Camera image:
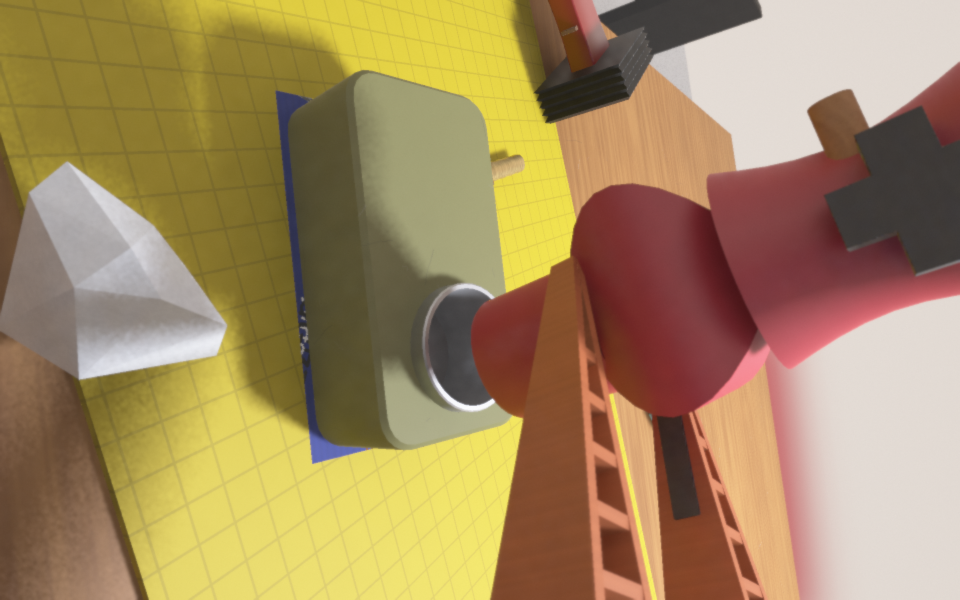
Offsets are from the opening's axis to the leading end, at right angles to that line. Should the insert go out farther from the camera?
Yes
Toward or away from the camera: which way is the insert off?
Toward the camera
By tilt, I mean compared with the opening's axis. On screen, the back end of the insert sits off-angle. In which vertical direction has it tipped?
Up
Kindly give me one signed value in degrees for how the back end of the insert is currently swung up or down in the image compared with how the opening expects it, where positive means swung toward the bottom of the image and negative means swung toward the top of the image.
-13°
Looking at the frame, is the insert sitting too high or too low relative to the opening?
Too low
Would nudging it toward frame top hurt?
No
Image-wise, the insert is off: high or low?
Low
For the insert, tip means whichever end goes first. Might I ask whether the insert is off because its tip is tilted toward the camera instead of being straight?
Yes
